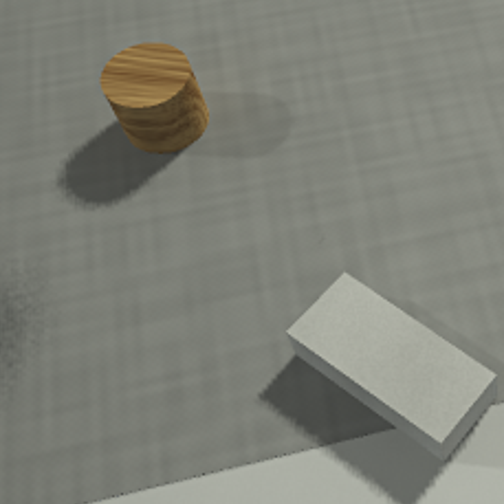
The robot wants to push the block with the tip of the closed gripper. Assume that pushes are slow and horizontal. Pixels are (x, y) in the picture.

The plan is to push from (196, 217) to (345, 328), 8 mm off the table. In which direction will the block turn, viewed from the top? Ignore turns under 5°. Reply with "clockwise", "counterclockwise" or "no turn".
no turn
